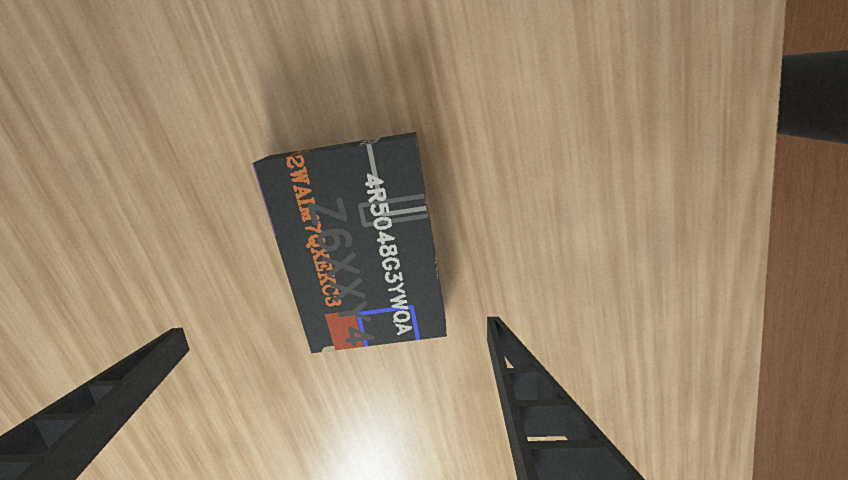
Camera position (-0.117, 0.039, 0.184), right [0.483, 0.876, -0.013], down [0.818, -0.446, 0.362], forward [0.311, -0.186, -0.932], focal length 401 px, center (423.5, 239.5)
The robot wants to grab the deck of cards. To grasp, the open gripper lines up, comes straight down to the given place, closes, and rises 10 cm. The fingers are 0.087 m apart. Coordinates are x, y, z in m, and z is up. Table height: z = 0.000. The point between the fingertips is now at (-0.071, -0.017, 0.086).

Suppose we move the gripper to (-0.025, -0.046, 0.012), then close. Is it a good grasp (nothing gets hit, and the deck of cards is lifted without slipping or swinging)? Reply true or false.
false
